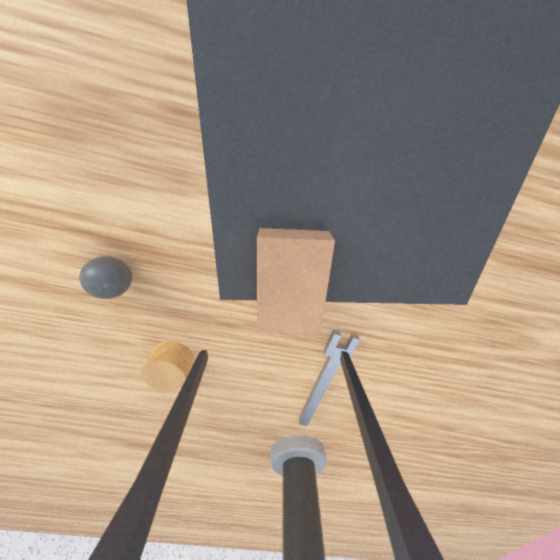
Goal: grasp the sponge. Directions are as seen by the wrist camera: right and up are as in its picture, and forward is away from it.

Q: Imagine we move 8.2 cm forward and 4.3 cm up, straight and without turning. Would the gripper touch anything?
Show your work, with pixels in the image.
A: Path of the gripper's tip: (274, 354) to (276, 280)
Height above the table: 11.3 cm to 2.1 cm
After 8.6 cm, a finger hits the sponge at (322, 281).
Answer: Yes.
